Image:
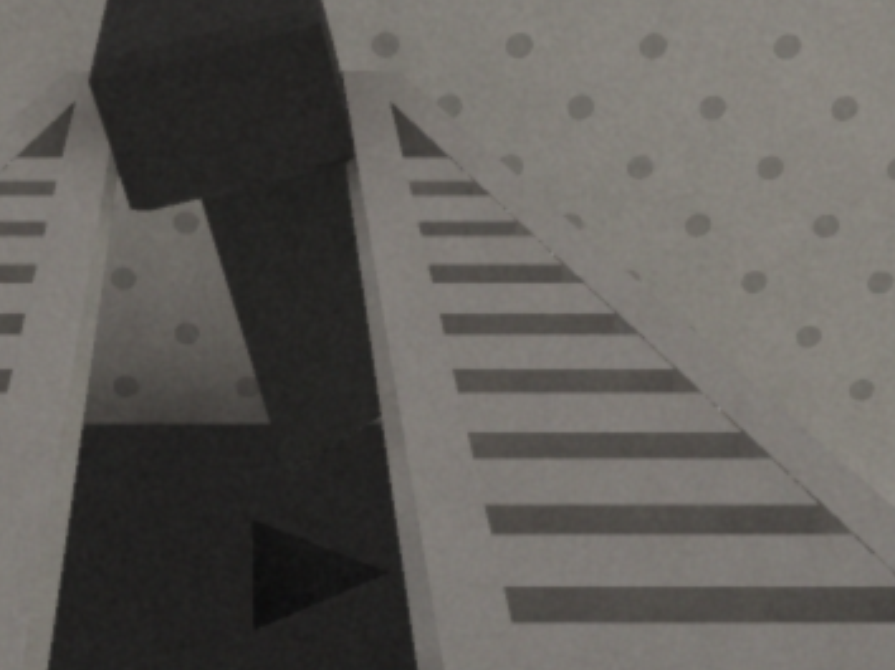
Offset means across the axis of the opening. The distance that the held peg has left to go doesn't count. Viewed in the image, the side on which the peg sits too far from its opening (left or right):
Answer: Right

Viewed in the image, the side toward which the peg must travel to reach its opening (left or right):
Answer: Left

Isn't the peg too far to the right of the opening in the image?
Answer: Yes

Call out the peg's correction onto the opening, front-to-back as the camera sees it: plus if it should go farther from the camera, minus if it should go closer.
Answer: -4.3 mm

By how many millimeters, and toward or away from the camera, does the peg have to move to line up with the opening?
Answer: 4.3 mm toward the camera.

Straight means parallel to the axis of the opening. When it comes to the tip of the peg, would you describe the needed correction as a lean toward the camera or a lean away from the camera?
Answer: Toward

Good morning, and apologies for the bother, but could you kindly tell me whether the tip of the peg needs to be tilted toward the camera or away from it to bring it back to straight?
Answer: Toward

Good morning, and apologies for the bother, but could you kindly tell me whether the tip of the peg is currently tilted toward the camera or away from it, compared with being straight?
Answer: Away

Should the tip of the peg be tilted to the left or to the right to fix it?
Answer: The tip should be tilted to the left.
